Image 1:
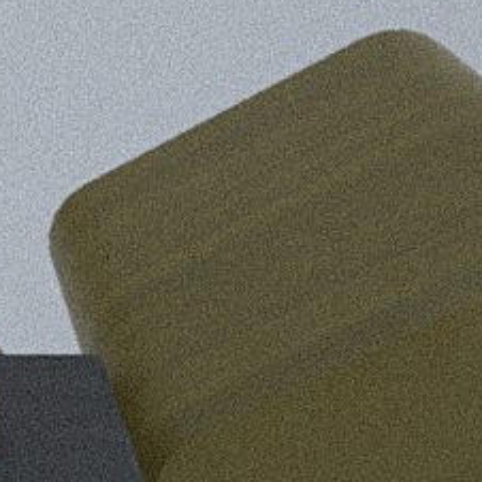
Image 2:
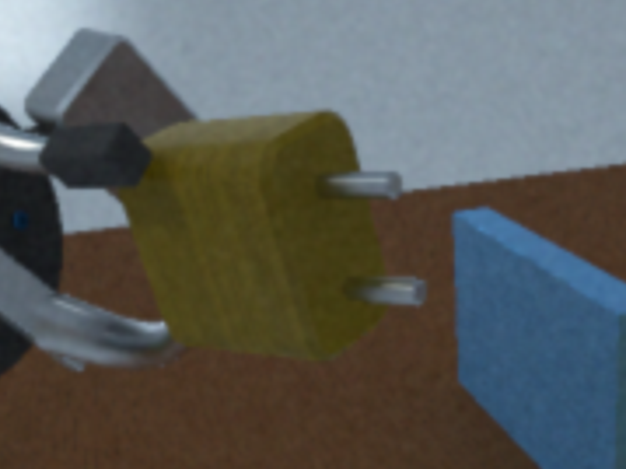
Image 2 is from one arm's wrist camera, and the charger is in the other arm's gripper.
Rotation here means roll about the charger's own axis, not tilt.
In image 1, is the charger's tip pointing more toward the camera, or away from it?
away

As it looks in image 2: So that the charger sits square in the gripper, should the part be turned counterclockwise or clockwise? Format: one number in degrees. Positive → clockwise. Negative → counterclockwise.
-31

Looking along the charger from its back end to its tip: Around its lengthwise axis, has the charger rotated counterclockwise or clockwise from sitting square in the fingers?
counterclockwise

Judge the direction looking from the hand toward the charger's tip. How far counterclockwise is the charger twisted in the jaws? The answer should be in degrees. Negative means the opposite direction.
31
